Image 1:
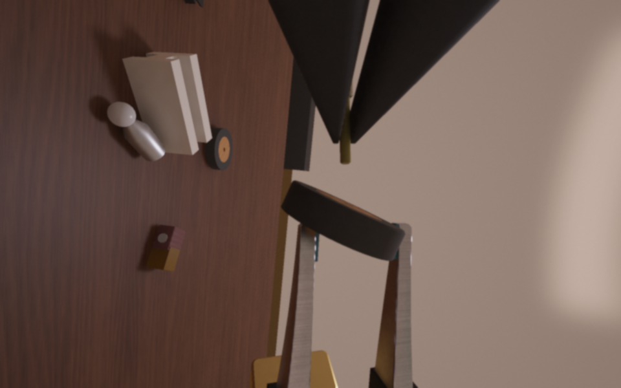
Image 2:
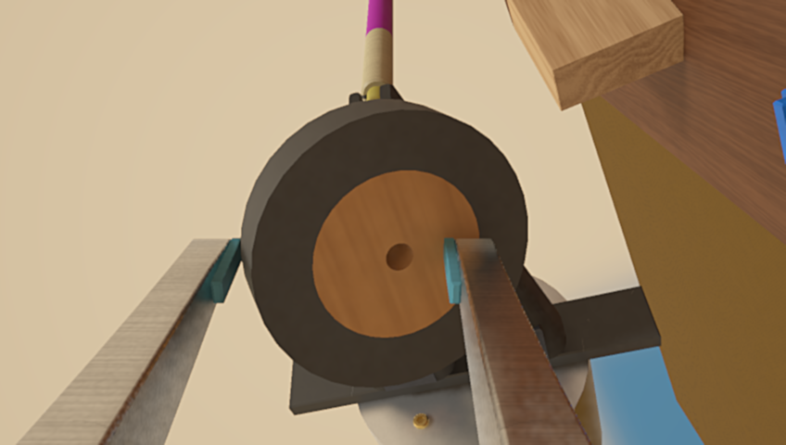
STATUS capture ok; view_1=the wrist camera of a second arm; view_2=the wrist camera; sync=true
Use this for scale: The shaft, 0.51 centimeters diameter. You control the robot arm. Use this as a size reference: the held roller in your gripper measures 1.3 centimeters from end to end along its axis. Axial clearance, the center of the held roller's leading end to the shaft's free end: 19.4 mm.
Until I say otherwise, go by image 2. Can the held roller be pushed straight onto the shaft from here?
No. Swing the held roller's tail end 20° left and 19° farther from the camera, pivoting on its leading end. Move the held roller 1.0 mm left and 4.2 mm closer to the camera. Then push it straight on.
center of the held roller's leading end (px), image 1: (348, 204)
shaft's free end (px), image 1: (345, 163)
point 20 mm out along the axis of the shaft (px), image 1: (346, 206)
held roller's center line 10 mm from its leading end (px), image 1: (338, 224)
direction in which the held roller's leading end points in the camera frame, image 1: [0.42, -0.91, -0.07]
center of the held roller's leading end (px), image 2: (376, 234)
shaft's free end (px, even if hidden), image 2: (374, 163)
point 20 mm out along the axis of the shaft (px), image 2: (372, 218)
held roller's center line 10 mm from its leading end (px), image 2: (394, 251)
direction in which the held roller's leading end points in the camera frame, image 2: [-0.35, -0.31, 0.88]
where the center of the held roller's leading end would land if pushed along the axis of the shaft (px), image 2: (378, 179)
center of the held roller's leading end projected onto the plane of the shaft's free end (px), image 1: (347, 161)
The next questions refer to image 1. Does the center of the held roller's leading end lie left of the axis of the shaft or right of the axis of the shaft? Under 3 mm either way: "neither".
neither
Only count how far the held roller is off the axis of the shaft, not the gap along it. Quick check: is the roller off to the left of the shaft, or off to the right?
It's off to the right.
